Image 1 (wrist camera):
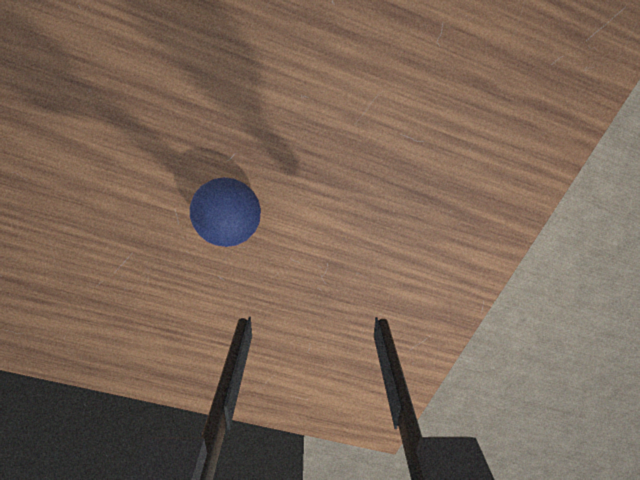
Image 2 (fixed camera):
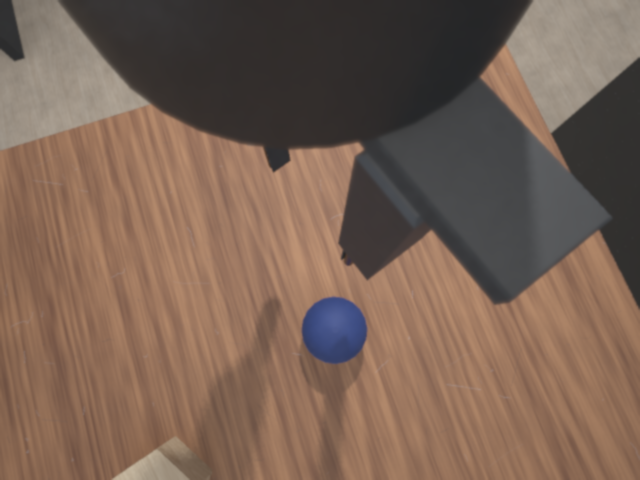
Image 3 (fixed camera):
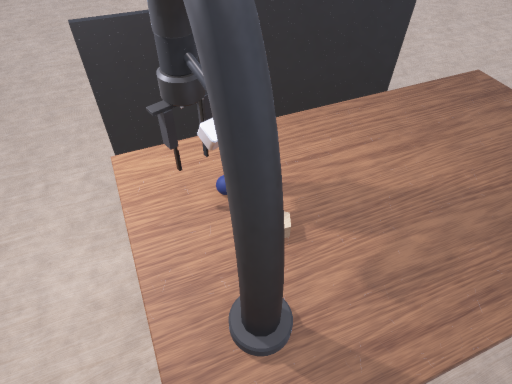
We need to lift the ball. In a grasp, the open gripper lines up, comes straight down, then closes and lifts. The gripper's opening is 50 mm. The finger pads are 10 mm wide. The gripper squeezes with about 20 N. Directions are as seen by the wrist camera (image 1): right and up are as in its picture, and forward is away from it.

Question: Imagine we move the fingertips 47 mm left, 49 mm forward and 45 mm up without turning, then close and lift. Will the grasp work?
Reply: Yes

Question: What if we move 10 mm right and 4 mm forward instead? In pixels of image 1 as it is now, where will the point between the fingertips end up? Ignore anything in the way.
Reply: [337, 324]

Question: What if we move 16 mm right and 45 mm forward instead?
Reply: [344, 305]
